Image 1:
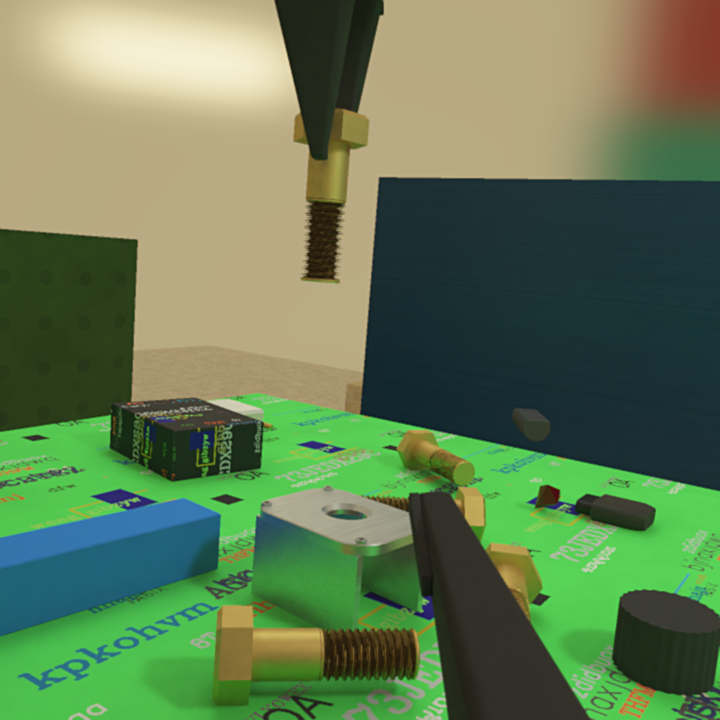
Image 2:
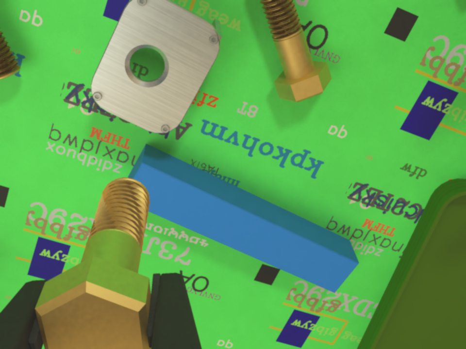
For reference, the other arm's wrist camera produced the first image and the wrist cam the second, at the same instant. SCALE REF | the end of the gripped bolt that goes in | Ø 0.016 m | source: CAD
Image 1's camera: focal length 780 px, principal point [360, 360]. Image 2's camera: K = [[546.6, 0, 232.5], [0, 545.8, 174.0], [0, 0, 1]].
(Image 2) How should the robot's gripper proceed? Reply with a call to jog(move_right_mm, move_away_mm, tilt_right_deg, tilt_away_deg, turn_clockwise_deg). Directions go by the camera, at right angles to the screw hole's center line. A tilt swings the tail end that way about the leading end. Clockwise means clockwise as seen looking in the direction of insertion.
jog(-5.3, -16.8, 0, 0, 0)
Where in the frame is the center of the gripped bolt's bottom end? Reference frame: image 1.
[320, 281]
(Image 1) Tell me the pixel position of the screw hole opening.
[347, 511]
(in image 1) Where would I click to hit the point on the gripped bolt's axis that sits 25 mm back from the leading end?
[324, 215]
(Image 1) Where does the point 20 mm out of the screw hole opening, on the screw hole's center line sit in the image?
[350, 462]
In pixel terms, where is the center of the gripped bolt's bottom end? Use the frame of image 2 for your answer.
[126, 197]
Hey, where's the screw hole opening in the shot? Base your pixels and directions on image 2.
[146, 66]
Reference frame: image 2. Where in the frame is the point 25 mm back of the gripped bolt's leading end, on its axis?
[116, 240]
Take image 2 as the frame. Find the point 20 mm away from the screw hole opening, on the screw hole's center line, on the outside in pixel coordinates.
[142, 80]
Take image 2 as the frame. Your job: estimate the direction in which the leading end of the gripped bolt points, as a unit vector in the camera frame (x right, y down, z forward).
[-0.05, -0.47, 0.88]
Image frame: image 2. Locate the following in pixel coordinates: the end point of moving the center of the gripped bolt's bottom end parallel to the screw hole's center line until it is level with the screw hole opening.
[149, 102]
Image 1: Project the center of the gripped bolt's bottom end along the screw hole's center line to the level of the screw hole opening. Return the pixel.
[304, 504]
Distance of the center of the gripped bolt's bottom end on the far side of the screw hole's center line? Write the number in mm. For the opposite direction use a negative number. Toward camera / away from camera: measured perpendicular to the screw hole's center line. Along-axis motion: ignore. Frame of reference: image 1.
4.2
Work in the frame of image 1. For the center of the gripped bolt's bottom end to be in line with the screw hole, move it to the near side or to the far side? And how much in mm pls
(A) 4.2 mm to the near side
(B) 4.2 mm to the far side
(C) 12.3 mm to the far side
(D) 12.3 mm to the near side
A
